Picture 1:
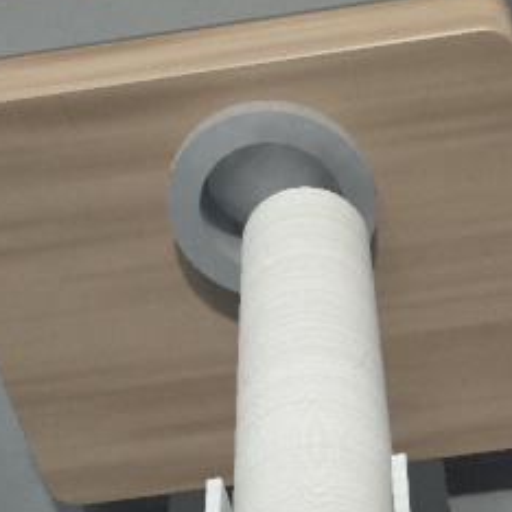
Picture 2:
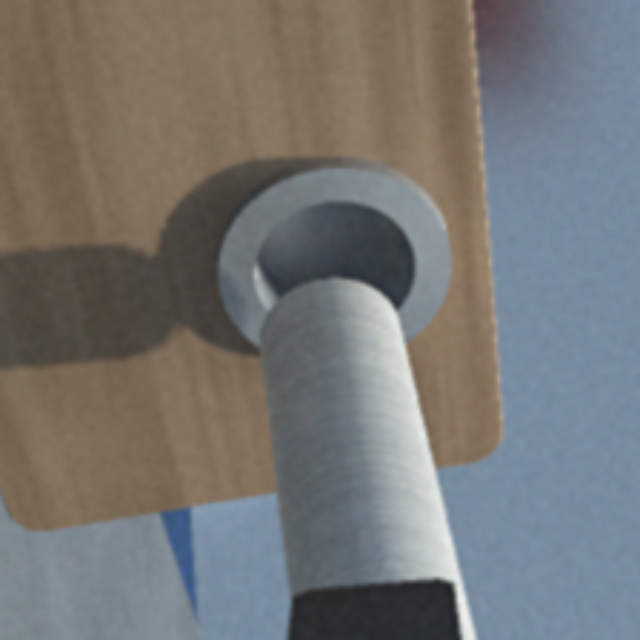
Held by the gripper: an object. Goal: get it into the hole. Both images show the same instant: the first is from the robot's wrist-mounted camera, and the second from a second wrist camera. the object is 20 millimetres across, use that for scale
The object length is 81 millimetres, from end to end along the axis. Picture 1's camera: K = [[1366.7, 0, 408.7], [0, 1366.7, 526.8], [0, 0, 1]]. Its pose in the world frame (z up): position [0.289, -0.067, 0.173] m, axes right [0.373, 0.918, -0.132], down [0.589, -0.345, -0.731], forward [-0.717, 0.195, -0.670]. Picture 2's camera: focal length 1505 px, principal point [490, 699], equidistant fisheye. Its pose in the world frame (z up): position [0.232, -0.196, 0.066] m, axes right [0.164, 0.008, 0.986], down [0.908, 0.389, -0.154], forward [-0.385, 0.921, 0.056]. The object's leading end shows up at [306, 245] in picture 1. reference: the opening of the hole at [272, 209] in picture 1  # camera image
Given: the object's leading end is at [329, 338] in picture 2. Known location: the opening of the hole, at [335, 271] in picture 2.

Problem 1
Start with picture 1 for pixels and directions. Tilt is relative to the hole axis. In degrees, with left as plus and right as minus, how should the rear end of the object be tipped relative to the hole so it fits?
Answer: +2°
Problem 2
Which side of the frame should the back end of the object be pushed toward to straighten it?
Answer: Left
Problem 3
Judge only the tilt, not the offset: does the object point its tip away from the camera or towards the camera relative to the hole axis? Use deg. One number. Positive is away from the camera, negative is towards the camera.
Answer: 2
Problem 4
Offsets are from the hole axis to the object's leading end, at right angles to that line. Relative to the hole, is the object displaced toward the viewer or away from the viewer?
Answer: Away from the viewer
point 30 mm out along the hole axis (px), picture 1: [265, 312]
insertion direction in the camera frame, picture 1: [-0.04, -0.67, 0.74]
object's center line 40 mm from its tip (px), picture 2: [363, 524]
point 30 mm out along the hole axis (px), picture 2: [352, 389]
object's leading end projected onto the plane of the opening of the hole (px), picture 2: [325, 304]
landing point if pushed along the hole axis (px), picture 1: [306, 216]
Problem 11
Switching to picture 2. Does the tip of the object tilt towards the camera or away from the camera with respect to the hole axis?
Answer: towards
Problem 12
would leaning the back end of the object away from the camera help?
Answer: no
